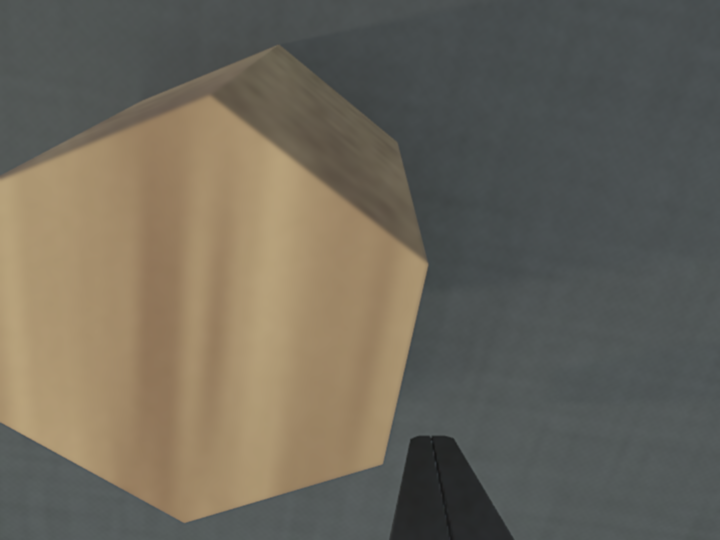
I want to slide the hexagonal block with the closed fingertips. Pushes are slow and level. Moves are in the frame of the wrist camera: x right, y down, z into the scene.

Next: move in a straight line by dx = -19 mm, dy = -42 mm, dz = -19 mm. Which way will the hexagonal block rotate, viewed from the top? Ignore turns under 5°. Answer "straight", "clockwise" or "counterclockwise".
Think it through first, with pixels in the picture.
The push goes from (430, 450) to (300, 164).
In the picture, it goes mostly up.
The center of mass is at (238, 247). Projected to the push's height, it's at (249, 223).
The push's line passes right of the center of mass.
Pushing up, right of the center of mass, turns it counterclockwise.
Answer: counterclockwise
